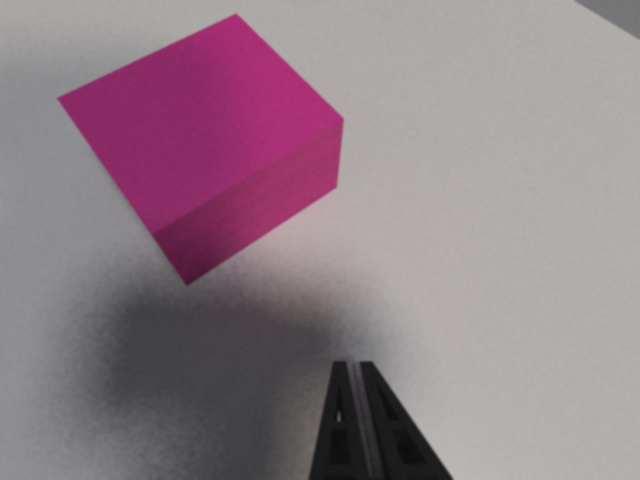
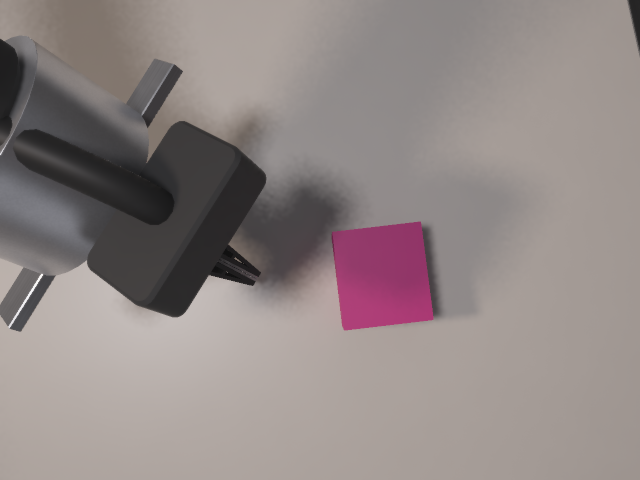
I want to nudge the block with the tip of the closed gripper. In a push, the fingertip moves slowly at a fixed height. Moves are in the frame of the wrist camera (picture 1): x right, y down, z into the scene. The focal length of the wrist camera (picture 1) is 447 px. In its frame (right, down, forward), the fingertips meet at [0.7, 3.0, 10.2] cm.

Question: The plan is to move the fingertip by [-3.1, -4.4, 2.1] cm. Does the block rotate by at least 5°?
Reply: No.

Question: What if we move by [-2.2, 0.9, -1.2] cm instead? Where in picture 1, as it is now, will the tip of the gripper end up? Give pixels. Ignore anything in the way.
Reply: [249, 430]
